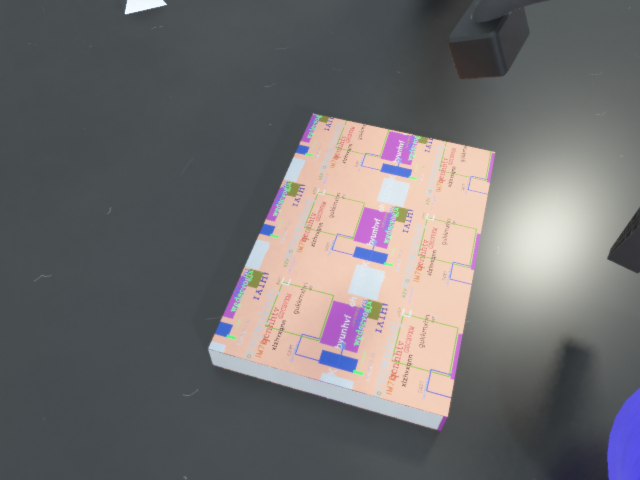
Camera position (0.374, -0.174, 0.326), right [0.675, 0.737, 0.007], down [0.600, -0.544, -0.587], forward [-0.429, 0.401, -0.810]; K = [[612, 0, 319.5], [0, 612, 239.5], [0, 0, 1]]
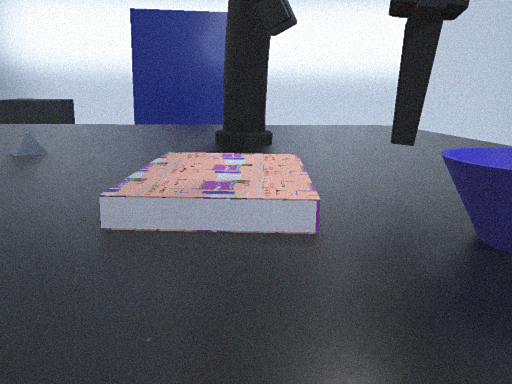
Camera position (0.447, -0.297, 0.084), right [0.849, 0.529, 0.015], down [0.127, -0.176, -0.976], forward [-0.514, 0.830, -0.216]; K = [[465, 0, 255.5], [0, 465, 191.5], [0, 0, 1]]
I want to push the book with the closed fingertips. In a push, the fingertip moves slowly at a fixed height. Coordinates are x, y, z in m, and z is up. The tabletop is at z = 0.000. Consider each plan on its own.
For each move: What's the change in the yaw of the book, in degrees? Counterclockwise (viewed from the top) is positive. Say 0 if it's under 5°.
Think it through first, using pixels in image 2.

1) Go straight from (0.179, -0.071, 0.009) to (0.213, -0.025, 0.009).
Center of mass: (223, 182)
Path: (107, 191) to (184, 186)
Looking along the push, its line passes 0.001 m left of the center of mass.
That leaves almost no lever to turn it.
Answer: 0

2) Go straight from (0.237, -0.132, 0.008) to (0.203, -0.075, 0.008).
Center of mass: (223, 182)
Path: (92, 226) to (126, 199)
Looking along the push, its line passes 0.064 m left of the center of mass.
Pushing on the left turns it clockwise.
Answer: -15

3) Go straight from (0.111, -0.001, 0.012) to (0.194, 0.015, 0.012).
Center of mass: (223, 182)
Path: (117, 166) to (198, 173)
Looking along the push, its line passes 0.023 m left of the center of mass.
Pushing on the left turns it clockwise.
Answer: -15

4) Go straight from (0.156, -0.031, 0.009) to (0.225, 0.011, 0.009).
Center of mass: (223, 182)
Path: (127, 179) to (224, 181)
Looking along the push, its line passes 0.013 m left of the center of mass.
Pushing on the left turns it clockwise.
Answer: -17

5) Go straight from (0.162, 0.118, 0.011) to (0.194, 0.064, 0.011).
Center of mass: (223, 182)
Path: (234, 157) to (230, 167)
The line of the push goes through the center of mass.
That leaves almost no lever to turn it.
Answer: 0

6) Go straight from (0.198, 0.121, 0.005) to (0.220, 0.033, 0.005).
Center of mass: (223, 182)
Path: (264, 165) to (234, 181)
Looking along the push, its line passes 0.004 m right of the center of mass.
That leaves almost no lever to turn it.
Answer: 0
